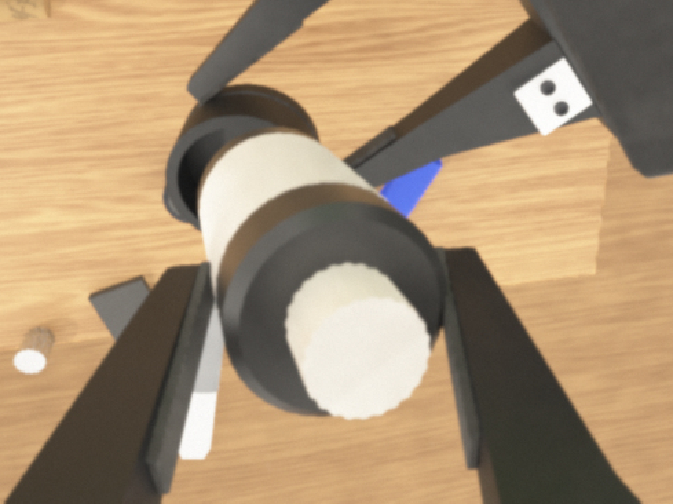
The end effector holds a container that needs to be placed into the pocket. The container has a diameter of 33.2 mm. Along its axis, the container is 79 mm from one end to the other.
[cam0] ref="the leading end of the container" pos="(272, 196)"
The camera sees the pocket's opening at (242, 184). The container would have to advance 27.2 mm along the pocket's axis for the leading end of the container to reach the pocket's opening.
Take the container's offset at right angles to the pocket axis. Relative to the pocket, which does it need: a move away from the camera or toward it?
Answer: away
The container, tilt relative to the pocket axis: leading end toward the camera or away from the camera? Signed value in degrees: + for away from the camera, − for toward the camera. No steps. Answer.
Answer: 19
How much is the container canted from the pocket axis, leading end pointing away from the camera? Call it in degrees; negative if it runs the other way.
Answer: 19
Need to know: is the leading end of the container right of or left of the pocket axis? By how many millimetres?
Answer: right, 8 mm
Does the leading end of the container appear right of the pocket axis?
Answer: yes
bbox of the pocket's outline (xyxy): [177, 127, 306, 236]
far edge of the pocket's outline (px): (231, 235)
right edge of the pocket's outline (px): (304, 197)
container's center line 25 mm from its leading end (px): (291, 229)
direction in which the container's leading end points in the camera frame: [-0.33, -0.23, 0.92]
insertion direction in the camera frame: [-0.07, -0.50, 0.86]
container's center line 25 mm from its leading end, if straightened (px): (260, 262)
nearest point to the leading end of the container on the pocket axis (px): (227, 242)
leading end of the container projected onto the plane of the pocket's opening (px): (281, 142)
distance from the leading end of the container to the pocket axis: 17 mm
